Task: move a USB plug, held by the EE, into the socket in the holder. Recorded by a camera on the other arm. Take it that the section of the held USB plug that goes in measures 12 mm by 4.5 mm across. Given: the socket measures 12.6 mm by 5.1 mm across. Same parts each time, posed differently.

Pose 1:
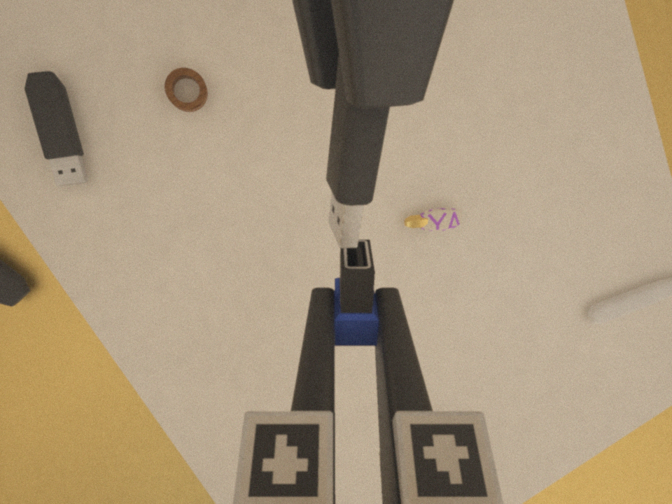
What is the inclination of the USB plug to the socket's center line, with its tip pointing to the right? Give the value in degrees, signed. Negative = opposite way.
-6

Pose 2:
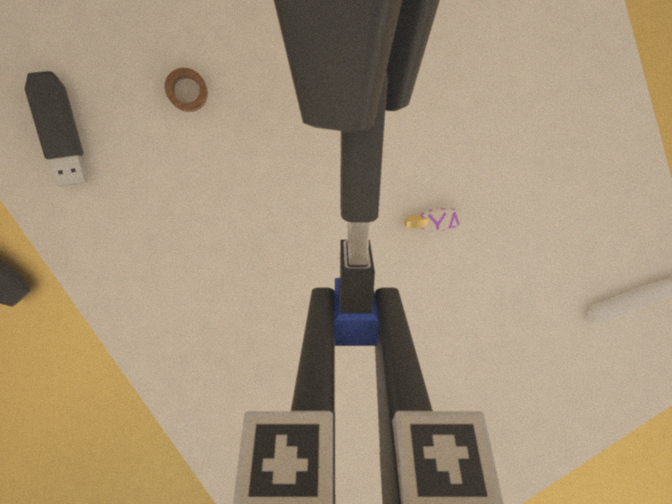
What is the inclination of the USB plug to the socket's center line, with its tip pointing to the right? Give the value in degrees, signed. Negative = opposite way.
0

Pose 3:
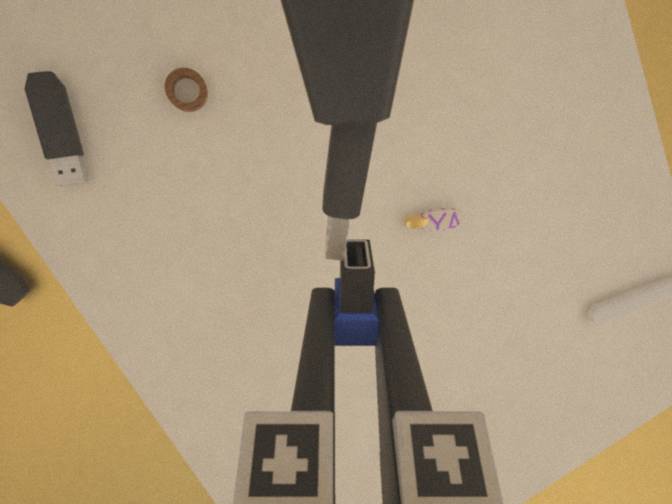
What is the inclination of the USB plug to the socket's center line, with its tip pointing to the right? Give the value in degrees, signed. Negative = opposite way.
-7
